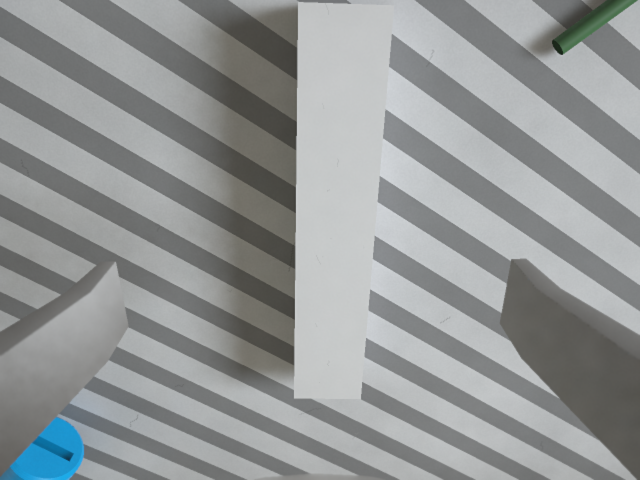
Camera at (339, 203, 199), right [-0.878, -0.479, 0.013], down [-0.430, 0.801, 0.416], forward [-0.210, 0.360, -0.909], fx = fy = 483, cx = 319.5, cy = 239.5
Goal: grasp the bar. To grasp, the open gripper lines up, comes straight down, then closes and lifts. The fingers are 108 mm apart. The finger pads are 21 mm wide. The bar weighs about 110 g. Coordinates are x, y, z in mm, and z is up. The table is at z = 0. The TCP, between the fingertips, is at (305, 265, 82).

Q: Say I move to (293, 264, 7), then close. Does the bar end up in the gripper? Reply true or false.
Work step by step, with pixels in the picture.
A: Open fingertips: (213, 214) and (466, 213)
Their height above the table: 7 mm
Way in: clear.
The fingers overlap it by 16 mm from their tips.
Width at the pads: 31 mm
Once gripped, the pads press on it head-on.
Weight: about 110 g
Center of mass: (334, 225), 4 mm horizontally from the middle of where it's gripped
The pads can hold that.
Answer: true
